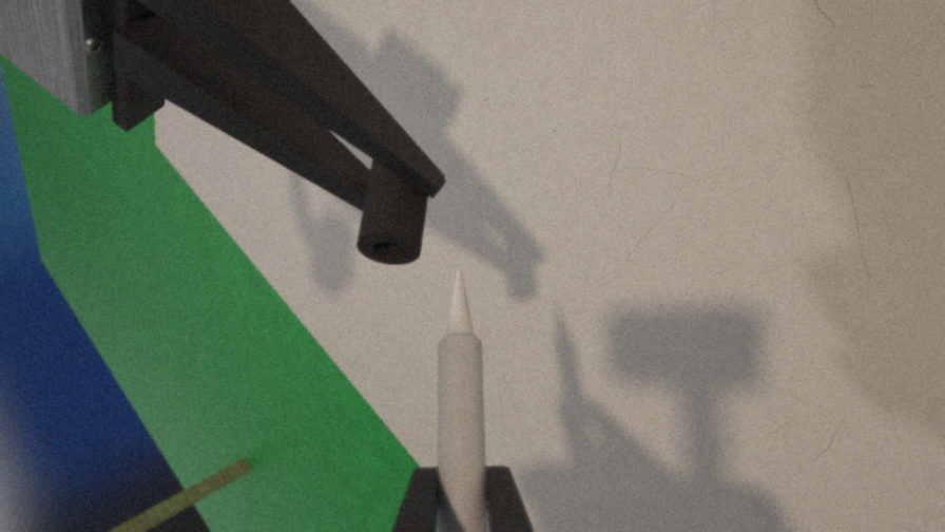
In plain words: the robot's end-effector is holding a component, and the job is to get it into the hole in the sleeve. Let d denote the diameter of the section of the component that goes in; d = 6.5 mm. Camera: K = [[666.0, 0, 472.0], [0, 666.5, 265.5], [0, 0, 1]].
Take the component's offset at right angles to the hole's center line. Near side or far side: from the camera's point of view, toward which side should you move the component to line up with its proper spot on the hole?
Far side
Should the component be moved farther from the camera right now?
Yes
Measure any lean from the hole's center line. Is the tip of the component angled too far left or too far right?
Too far left
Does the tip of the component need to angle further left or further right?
Further right
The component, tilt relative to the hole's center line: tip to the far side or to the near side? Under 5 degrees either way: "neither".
neither
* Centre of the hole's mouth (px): (388, 249)
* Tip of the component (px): (459, 270)
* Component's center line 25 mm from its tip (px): (460, 373)
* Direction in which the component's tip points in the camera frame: [-0.02, -0.88, 0.47]
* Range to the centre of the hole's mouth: 16.0 cm
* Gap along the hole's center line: 4.6 mm
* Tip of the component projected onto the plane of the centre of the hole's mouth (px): (460, 253)
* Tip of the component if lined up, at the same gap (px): (386, 266)
